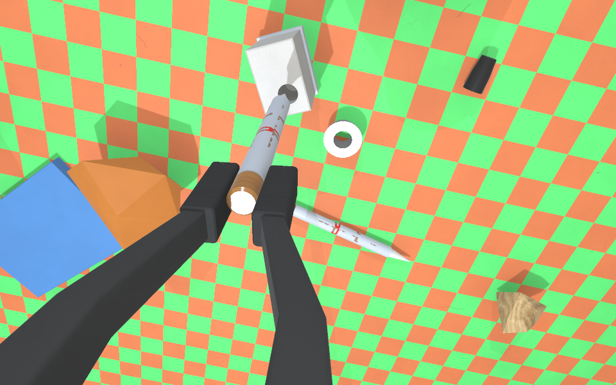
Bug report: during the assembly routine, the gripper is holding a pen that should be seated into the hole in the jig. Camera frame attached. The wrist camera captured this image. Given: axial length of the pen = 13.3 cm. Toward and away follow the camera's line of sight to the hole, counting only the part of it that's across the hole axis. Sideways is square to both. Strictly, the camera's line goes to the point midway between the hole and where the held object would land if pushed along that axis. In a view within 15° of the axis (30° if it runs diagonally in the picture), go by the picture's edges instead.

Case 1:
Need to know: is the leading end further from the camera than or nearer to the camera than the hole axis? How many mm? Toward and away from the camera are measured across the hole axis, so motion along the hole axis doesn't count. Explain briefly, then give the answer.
Leading end at (284, 94), hole at (287, 94)
Gap along the axis ≈ 5.0 mm
Pushed straight in, it lands at (285, 92)
Its miss has a component of 0.7 px nearer to the camera
Scale that way ≈ 1.56 px/mm
Offset = 0.7 / 1.56 = 0.4 mm
Answer: nearer, 0.4 mm
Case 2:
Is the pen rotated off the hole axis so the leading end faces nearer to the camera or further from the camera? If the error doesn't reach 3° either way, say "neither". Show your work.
Leading end at (284, 94)
50 mm back along its center line: (274, 119)
If it were straight, that would be at (271, 120)
The difference has a component of 1.4 px nearer to the camera
At about 1.88 px/mm, that's 1.4 / 1.88 = 0.7 mm
Its tail end leans asin(0.7 / 50) = 1° that way, so its leading end points further from the camera
Answer: neither
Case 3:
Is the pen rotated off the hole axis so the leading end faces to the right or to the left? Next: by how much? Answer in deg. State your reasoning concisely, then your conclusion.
Leading end at (284, 94)
50 mm back along its center line: (274, 119)
If it were straight, that would be at (271, 120)
The difference has a component of 2.5 px to the right
At about 2.02 px/mm, that's 2.5 / 2.02 = 1.2 mm
Its tail end leans asin(1.2 / 50) = 1° that way, so its leading end points to the left
Answer: left, 1°
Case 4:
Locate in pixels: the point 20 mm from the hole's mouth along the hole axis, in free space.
(283, 103)
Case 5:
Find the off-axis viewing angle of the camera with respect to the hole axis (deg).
16°
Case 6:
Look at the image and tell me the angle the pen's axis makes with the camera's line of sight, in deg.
16°
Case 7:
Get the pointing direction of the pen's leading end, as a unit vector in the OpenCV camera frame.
[0.05, -0.48, 0.88]
